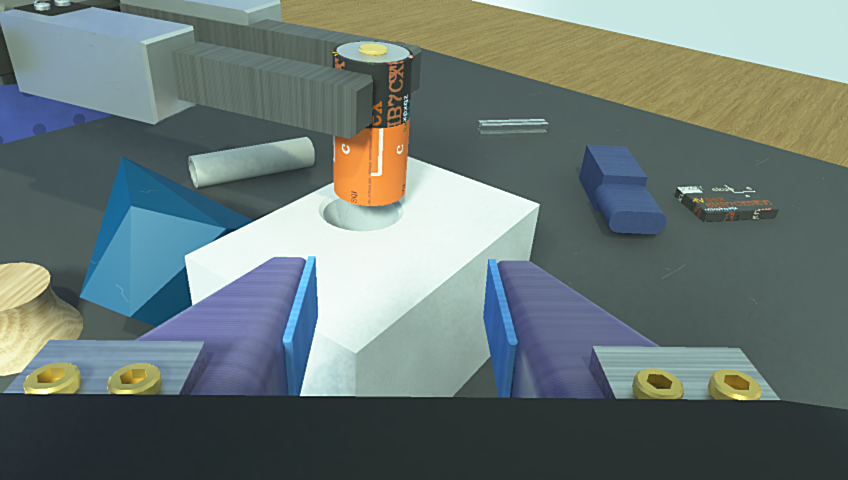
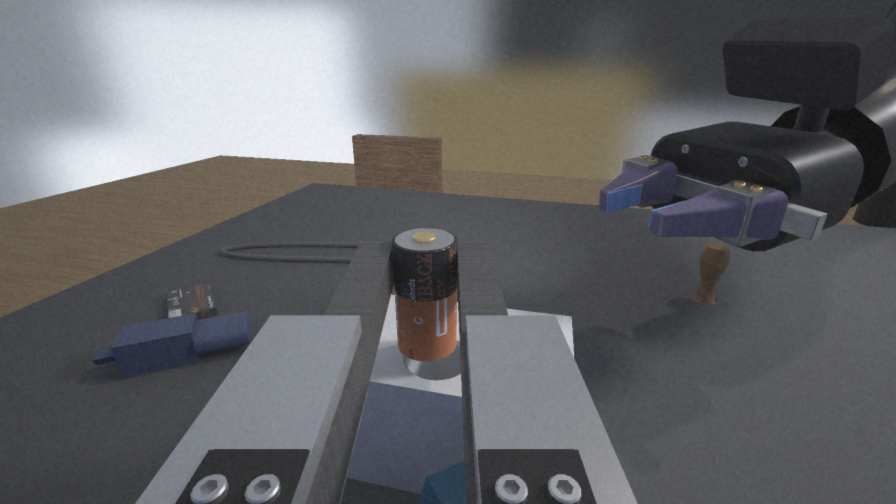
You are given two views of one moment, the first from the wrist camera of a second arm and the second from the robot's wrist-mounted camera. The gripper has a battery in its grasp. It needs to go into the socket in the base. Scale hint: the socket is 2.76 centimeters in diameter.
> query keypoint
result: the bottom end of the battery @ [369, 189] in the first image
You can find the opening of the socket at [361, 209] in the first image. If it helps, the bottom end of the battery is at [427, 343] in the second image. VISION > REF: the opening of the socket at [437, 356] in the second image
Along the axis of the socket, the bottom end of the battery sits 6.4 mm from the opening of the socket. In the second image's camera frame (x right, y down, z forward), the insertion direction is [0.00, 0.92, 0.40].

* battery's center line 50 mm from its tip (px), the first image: [373, 51]
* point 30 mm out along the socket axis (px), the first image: [362, 132]
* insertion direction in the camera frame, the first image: [-0.07, 0.85, 0.53]
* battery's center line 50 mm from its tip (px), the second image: [424, 238]
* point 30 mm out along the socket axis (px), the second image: [436, 298]
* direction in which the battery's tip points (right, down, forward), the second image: [0.00, 0.92, 0.40]
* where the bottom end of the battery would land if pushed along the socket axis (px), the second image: [427, 355]
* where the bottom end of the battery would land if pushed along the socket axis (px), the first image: [369, 204]
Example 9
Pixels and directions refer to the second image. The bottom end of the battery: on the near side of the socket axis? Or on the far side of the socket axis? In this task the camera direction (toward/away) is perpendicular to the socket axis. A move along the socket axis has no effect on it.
far side
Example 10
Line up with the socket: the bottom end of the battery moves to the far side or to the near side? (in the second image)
near side
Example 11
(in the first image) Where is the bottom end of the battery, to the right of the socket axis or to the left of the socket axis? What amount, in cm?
right, 0.30 cm
